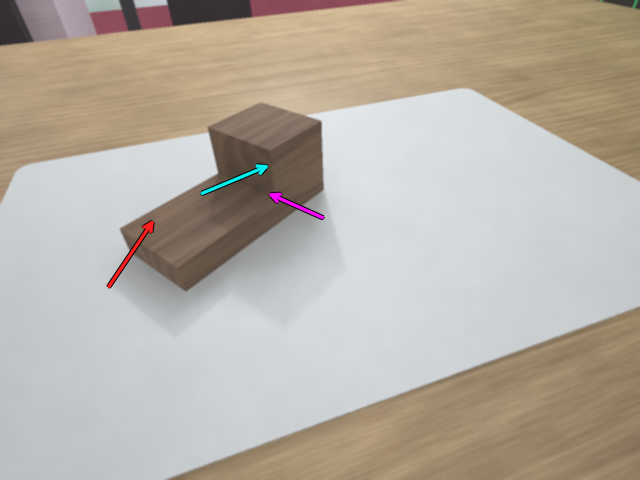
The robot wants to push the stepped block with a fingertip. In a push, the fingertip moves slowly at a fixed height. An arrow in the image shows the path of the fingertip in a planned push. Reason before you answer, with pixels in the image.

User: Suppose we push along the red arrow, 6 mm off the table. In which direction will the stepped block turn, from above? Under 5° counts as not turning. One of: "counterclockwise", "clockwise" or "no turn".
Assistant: Center of mass: (247, 182)
Path: (109, 286) to (151, 222)
Looking along the push, its line passes 47 mm left of the center of mass.
Pushing on the left turns it clockwise.
Answer: clockwise
